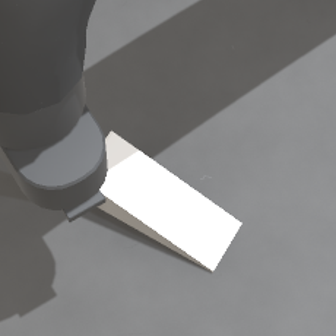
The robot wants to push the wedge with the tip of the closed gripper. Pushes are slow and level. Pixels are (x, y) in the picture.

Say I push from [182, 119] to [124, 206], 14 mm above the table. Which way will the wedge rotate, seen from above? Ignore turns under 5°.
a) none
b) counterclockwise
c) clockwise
b
